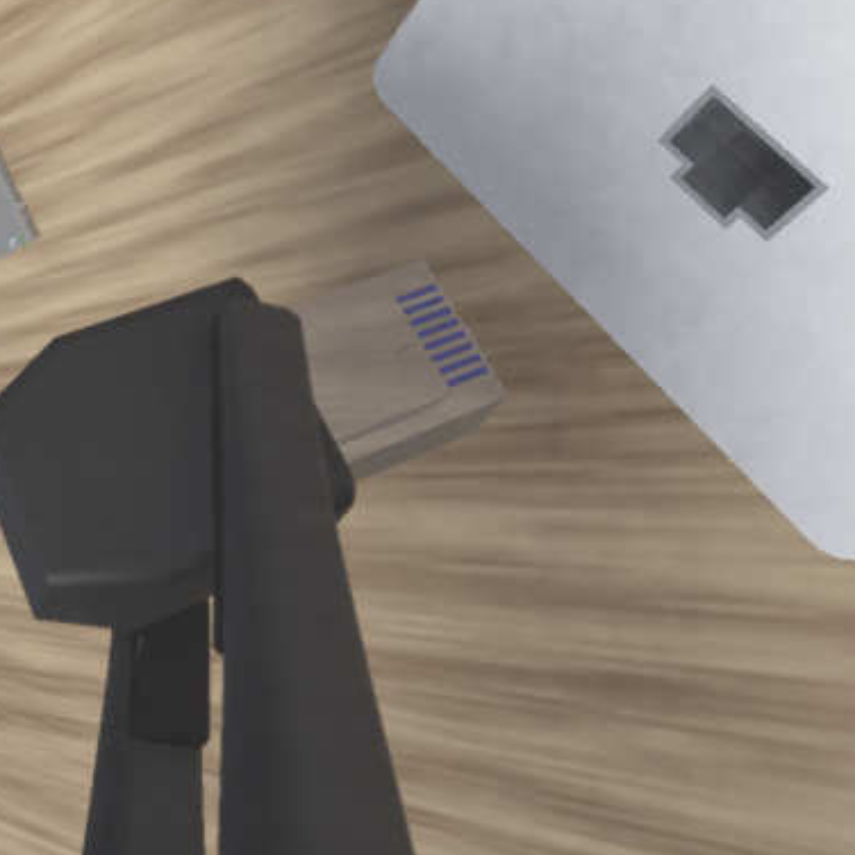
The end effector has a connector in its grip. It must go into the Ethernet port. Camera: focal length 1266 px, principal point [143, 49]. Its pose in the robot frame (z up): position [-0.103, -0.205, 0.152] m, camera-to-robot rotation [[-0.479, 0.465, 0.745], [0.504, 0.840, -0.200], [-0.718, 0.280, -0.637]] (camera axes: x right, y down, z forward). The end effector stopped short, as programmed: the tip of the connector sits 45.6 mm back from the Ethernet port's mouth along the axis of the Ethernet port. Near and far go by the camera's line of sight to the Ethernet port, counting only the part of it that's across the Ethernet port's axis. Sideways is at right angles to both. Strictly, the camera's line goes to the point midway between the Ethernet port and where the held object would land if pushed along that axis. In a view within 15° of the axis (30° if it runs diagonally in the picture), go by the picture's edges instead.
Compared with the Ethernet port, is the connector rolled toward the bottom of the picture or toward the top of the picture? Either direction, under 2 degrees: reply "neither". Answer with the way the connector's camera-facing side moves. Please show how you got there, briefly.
Across its tip, its midline runs from [410, 280] to [492, 413]
Matched to the Ethernet port, that would run from [410, 279] to [492, 414]
So it's rolled about 0°
So: neither

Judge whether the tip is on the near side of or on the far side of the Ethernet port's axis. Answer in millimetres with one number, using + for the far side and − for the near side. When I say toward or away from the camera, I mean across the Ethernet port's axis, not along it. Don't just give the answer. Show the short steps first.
Tip at [450, 344], Ethernet port at [739, 163]
Gap along the axis ≈ 45.6 mm
Pushed straight in, it lands at [711, 146]
Its miss has a component of 9.2 px to the far side
Scale that way ≈ 9.11 px/mm
Offset = 9.2 / 9.11 = 1.0 mm
So: 1.0

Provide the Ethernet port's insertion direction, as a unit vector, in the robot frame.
[0.00, 0.00, -1.00]

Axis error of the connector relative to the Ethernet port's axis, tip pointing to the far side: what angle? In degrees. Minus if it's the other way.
-12

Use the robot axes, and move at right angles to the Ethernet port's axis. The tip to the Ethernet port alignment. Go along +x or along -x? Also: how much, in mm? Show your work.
Move toward the bottom of the picture ≈ 2.8 mm, along [-0.18, 0.98, 0.00]
Move to the far side ≈ -1.0 mm, along [0.98, 0.18, 0.00]
x: 2.8 × -0.18 + -1.0 × 0.98 = -1.5 mm
So: -x, 1.5 mm

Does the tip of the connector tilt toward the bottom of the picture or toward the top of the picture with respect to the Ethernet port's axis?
Down

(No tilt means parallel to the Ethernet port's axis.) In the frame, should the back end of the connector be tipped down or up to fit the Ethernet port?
down

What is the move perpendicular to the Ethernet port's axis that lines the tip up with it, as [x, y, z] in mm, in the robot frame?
[-1.5, 2.6, 0.0]

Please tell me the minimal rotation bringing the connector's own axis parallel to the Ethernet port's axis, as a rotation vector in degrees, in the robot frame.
[-11, -14, 0]
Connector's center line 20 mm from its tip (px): [219, 434]
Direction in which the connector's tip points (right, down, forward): [0.90, -0.22, 0.38]
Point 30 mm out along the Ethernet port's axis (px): [586, 286]
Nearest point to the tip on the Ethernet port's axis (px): [482, 370]
